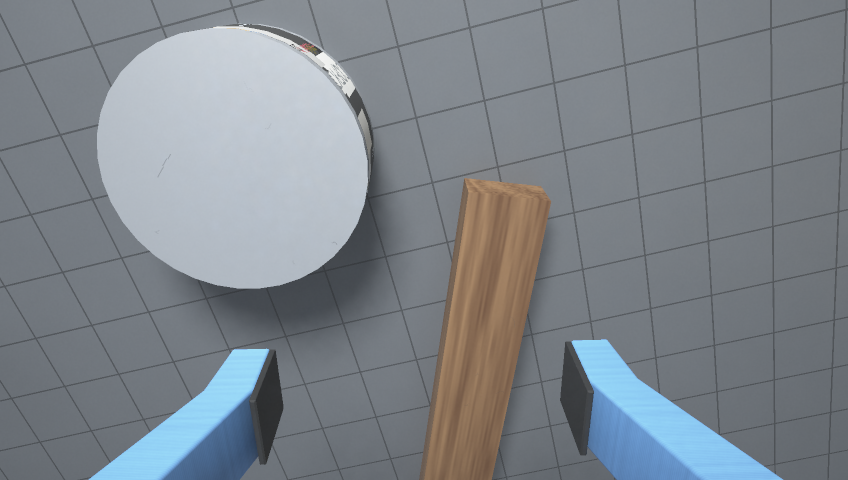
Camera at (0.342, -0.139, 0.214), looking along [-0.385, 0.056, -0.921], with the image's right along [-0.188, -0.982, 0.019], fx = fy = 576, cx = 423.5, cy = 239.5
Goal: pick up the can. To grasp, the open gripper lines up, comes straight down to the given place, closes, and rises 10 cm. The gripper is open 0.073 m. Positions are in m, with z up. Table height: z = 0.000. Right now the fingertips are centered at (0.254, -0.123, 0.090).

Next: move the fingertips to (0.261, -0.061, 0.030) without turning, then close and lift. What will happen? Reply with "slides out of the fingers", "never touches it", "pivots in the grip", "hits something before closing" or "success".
slides out of the fingers

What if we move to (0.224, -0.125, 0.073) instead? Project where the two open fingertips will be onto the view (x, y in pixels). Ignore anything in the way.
(325, 421) and (564, 415)

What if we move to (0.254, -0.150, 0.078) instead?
(382, 335) and (647, 328)

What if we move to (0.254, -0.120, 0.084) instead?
(272, 367) and (545, 360)
